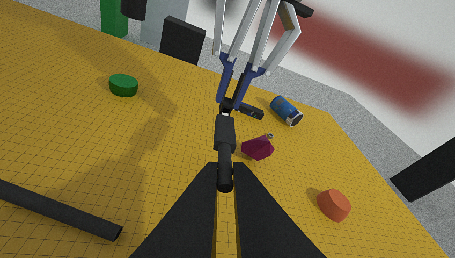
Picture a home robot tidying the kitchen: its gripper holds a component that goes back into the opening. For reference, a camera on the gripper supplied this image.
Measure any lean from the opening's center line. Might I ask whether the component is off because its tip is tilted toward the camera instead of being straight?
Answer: No

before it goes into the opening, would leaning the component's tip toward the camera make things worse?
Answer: no

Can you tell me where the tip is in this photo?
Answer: (224, 115)

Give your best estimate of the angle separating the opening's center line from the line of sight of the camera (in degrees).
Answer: 29 degrees

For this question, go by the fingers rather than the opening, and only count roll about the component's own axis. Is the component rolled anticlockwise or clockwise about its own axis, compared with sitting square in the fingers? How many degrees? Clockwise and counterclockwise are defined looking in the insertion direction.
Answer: Can't tell exactly from this view: somewhere between 35 degrees clockwise and 7 degrees anticlockwise. A closer look or another angle would help.

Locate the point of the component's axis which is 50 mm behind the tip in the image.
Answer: (224, 144)

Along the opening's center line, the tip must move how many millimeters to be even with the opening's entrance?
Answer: 4.3 mm

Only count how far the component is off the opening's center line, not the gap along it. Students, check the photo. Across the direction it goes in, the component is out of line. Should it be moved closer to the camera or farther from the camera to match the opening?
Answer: Closer

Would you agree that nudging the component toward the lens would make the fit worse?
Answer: No

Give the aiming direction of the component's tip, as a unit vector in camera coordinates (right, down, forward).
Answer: [-0.02, -0.54, 0.84]

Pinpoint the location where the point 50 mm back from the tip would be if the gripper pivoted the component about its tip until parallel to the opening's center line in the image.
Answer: (224, 145)

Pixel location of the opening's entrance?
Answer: (225, 111)

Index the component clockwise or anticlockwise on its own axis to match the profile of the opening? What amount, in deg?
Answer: Hard to tell from this view: probably between 31 degrees clockwise and 12 degrees anticlockwise. I'd look again from closer, or from another side.

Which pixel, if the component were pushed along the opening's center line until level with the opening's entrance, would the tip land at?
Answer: (224, 113)

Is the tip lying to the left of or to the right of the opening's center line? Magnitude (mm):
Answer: Left, 1.4 mm
